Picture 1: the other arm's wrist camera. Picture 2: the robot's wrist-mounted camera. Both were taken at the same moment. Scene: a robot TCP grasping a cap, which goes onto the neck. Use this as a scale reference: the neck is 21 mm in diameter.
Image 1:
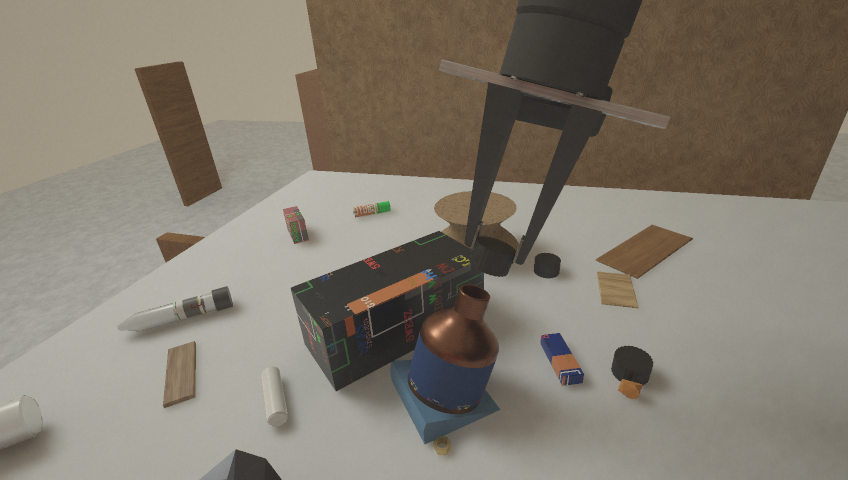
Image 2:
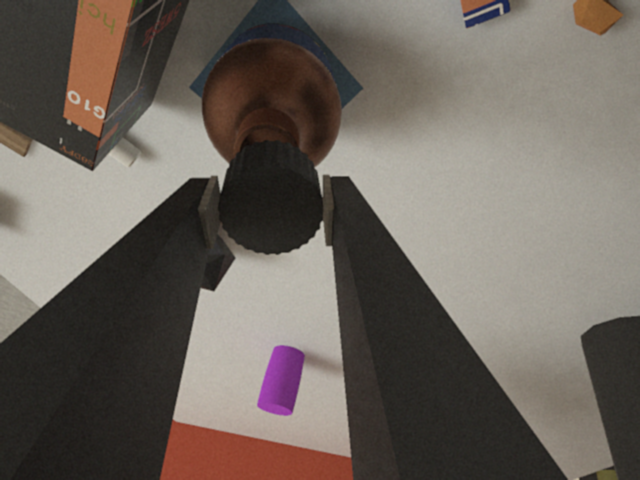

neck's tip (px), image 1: [475, 292]
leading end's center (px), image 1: [488, 266]
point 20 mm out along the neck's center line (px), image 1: [484, 264]
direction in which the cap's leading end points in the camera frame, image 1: [-0.28, 0.89, 0.35]
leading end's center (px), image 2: [272, 184]
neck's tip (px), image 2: [266, 155]
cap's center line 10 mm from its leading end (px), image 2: [272, 203]
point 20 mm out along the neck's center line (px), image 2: [262, 185]
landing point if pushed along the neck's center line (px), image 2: [276, 154]
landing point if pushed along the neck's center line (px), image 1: [479, 293]

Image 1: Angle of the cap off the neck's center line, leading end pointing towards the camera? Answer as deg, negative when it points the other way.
-0.1

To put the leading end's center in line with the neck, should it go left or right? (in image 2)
left
